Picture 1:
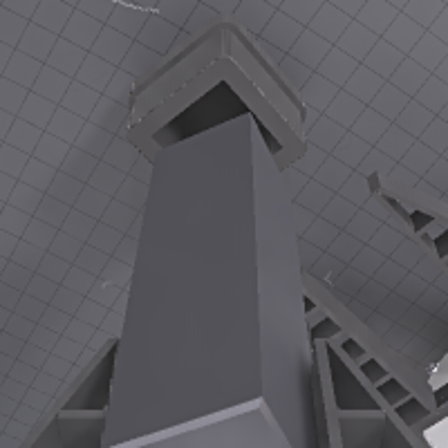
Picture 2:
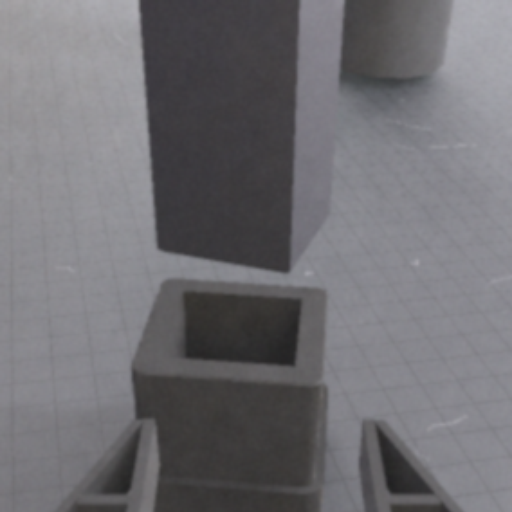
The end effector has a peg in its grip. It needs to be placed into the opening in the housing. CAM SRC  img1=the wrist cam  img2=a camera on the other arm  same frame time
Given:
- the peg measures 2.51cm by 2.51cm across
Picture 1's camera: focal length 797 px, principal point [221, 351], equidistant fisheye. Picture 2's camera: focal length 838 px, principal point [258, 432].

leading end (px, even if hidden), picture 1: [224, 172]
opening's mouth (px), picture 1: [217, 141]
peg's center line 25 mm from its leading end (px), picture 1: [223, 222]
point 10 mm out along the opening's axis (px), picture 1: [216, 157]
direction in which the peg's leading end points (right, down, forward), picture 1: [0.01, -0.63, 0.77]
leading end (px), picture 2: [246, 235]
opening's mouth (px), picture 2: [236, 326]
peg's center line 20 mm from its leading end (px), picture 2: [246, 127]
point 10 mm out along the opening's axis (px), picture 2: [236, 282]
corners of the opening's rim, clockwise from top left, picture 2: [183, 290], [302, 298], [295, 366], [162, 357]
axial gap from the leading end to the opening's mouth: 20.6 mm
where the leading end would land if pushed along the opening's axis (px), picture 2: [245, 328]
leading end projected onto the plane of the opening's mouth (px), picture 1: [224, 139]
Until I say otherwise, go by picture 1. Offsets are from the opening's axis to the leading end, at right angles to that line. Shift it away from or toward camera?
Away
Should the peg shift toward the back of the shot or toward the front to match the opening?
Toward the back
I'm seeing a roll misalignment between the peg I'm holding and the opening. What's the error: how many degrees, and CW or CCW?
14° CW
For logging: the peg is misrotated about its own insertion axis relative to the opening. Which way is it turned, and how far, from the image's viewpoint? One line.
clockwise 14 degrees
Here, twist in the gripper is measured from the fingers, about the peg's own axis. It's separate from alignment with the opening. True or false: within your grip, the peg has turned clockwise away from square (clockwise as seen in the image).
False
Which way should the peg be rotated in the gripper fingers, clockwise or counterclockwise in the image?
Clockwise
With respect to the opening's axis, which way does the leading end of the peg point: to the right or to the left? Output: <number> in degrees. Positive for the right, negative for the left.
1
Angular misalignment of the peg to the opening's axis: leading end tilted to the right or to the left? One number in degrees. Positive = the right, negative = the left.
1
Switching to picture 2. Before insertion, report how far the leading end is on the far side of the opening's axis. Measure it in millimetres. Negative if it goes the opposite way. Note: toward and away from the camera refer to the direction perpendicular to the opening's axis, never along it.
-0.9
